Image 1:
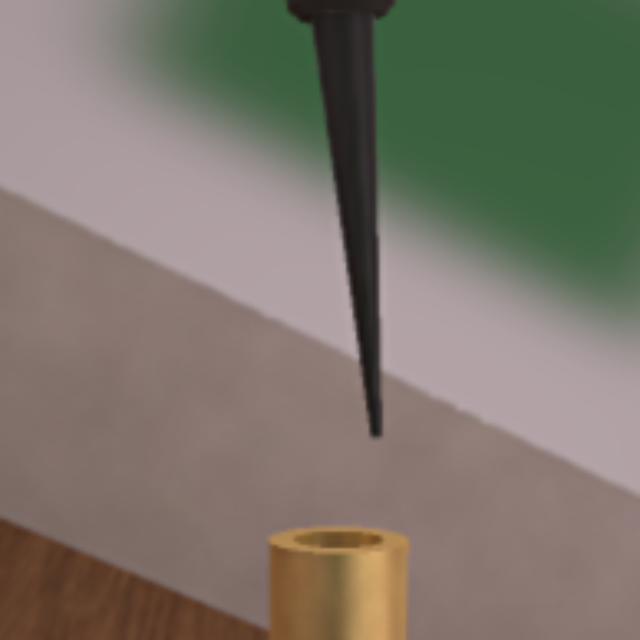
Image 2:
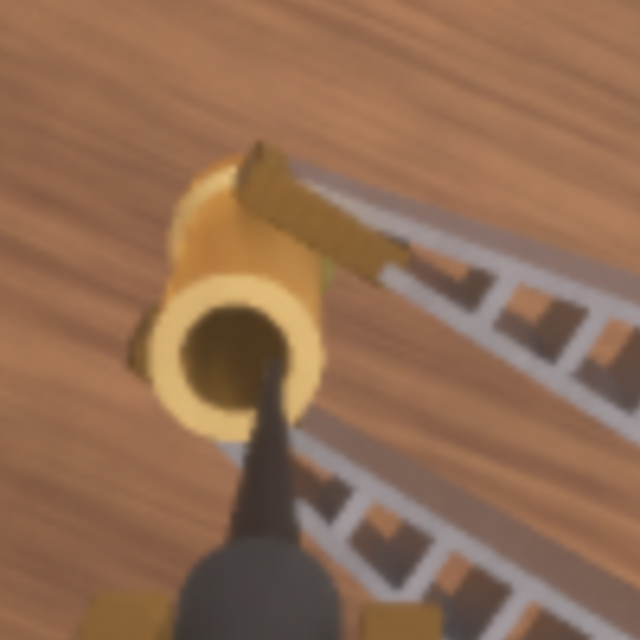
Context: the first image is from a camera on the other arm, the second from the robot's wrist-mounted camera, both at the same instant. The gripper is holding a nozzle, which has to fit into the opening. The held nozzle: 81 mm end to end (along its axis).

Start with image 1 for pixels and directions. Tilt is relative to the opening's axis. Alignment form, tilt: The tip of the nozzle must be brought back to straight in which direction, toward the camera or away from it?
The tip must be brought back 3° toward the camera.
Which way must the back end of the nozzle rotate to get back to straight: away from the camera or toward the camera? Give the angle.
Away from the camera, 3°
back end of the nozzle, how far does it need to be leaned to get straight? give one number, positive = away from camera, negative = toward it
+3°
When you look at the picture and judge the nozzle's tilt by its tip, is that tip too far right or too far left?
The tip is too far right.
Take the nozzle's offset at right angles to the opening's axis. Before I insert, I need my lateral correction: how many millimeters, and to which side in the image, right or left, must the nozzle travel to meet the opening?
4 mm, left
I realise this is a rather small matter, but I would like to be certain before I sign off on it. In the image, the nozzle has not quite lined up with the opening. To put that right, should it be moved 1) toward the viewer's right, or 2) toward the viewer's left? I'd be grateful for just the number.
2
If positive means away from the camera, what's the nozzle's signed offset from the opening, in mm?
-2 mm
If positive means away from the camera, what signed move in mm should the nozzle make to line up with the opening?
+2 mm
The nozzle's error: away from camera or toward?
Toward the camera.
